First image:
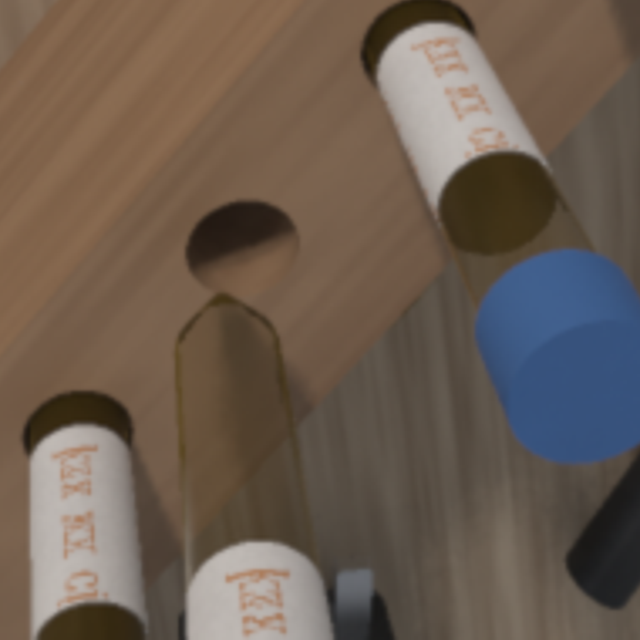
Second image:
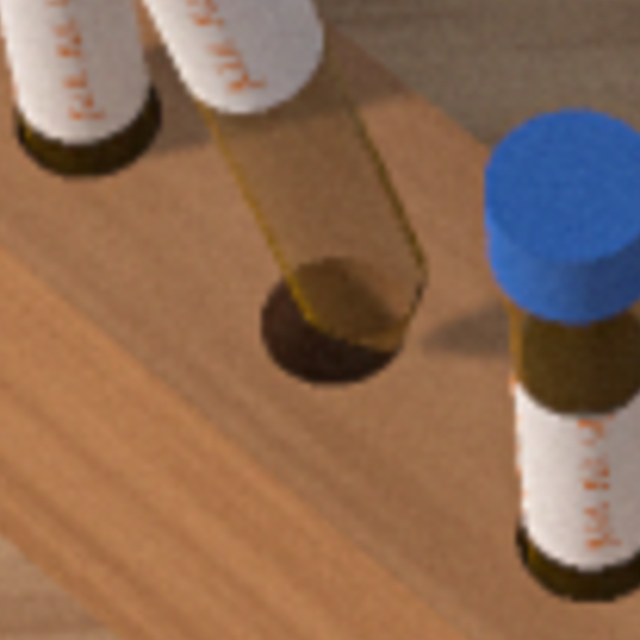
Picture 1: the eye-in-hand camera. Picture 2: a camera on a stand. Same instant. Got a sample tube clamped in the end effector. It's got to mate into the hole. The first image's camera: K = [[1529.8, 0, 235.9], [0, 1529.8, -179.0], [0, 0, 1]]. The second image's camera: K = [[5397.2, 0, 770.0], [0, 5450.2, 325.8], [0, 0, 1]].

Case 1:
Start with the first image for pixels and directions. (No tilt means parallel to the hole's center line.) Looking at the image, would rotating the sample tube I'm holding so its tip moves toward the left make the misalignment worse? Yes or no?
No
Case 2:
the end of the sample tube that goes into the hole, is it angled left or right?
right
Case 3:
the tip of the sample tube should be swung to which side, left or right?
left
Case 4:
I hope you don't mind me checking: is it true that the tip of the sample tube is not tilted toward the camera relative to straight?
Yes
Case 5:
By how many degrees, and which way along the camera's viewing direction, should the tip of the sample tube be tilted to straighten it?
10° toward the camera
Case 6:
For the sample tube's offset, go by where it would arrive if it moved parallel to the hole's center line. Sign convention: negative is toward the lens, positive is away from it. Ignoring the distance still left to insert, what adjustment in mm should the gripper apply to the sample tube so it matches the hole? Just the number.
-4.6
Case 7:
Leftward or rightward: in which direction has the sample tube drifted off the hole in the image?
Leftward
